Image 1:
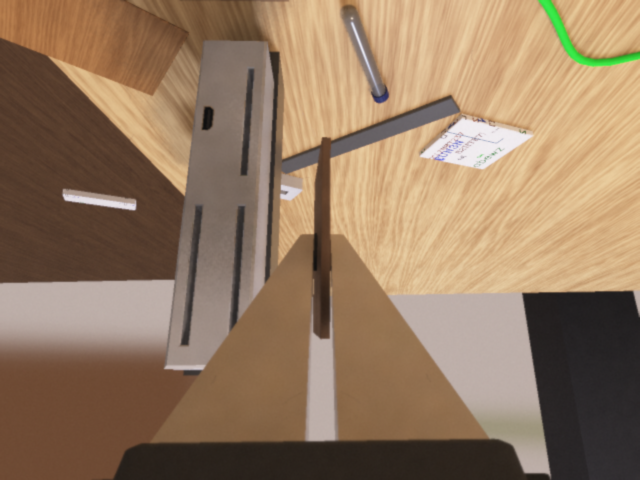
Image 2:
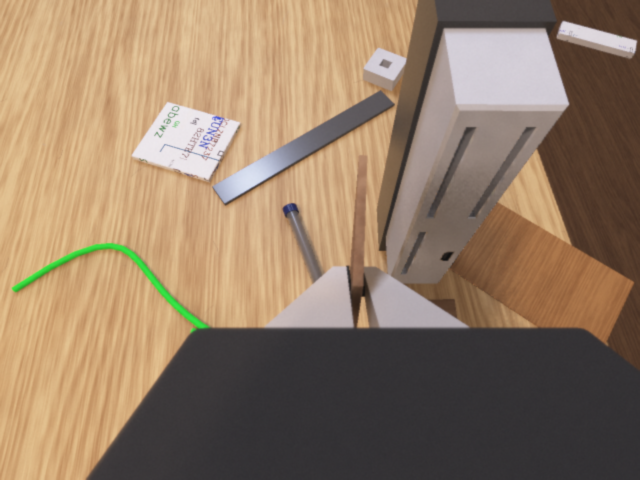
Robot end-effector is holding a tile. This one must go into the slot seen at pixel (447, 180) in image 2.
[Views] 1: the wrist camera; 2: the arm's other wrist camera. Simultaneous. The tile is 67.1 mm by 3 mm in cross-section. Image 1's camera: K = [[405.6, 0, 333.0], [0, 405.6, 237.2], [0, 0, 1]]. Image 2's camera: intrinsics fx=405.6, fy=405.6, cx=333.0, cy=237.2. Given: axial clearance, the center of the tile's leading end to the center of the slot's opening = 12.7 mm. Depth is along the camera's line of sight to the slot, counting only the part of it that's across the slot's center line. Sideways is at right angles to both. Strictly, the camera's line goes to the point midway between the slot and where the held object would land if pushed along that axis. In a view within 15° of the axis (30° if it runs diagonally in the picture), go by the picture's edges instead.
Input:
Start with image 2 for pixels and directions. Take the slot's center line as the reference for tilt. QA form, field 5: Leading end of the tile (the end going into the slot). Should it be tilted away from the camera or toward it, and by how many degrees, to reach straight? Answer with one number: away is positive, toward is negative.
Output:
-9°
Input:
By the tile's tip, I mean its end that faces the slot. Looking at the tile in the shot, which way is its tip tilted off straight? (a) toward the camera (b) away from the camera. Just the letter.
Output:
b
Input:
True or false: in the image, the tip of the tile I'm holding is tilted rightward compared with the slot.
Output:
True
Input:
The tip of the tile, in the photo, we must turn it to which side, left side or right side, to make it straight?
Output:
left
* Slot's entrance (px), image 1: x=236, y=271
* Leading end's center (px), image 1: x=317, y=255
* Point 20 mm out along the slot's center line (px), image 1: x=227, y=259
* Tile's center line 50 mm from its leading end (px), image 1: x=325, y=234
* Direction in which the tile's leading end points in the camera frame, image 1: [-0.10, 0.18, 0.98]
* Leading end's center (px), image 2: x=357, y=211
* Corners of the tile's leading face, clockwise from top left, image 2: x=358, y=154, x=367, y=155, x=357, y=252, x=351, y=252
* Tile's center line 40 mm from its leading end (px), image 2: x=353, y=298
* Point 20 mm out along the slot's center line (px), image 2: x=453, y=222
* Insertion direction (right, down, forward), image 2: [0.00, -0.91, 0.42]
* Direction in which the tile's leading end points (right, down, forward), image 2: [0.07, -0.84, 0.54]
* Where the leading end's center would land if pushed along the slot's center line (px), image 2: x=357, y=185
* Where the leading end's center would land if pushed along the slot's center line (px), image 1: x=317, y=262
